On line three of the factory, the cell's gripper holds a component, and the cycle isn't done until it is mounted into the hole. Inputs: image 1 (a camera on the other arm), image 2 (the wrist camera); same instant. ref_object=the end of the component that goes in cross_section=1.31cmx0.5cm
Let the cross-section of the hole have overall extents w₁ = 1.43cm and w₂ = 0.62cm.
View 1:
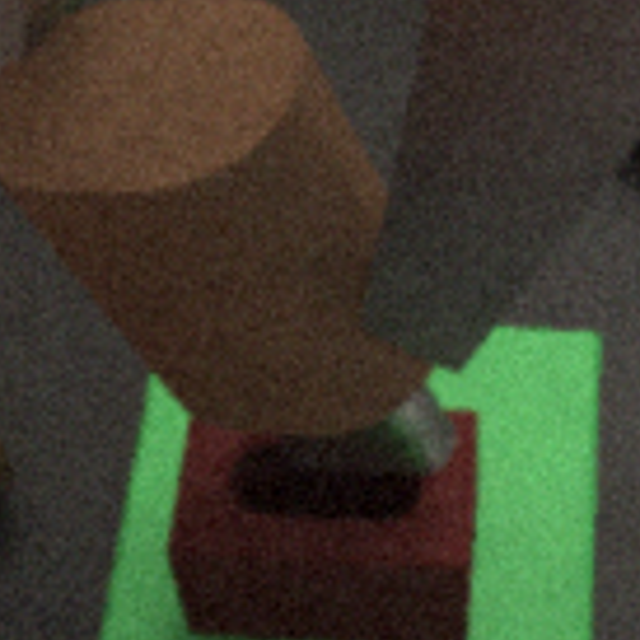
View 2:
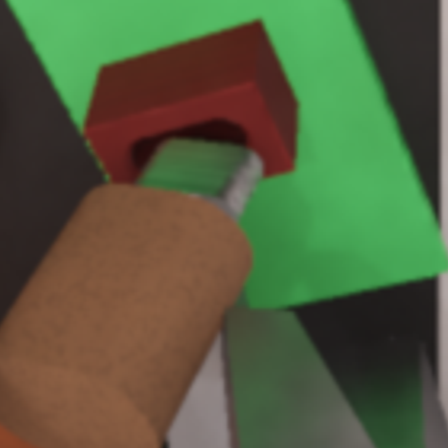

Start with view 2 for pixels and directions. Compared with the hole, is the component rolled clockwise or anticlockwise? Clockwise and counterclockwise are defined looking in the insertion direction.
clockwise
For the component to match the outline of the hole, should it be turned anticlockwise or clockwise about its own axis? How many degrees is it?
11° anticlockwise
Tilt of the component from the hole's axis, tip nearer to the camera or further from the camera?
nearer
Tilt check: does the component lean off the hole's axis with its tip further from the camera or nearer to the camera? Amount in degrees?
9° nearer
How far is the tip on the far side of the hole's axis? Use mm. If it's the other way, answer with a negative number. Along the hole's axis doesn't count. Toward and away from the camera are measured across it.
-2.4
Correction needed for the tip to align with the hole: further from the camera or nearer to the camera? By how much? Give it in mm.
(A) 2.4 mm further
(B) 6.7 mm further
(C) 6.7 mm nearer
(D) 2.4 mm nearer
A
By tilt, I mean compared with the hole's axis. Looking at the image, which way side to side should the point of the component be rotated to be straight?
Left
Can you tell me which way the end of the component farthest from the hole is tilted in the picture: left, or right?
Left
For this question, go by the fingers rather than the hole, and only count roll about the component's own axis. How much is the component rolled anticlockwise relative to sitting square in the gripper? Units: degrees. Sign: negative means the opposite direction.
17
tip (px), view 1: (374, 445)
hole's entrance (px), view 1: (326, 476)
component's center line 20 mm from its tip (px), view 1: (263, 280)
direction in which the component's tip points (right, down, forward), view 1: [0.27, 0.53, 0.80]
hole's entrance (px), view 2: (187, 152)
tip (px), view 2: (211, 158)
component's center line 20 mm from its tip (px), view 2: (138, 282)
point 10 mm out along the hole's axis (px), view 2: (178, 206)
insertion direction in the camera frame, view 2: [0.16, -0.59, 0.79]
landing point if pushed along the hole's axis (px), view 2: (213, 139)
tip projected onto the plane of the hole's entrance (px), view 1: (376, 469)
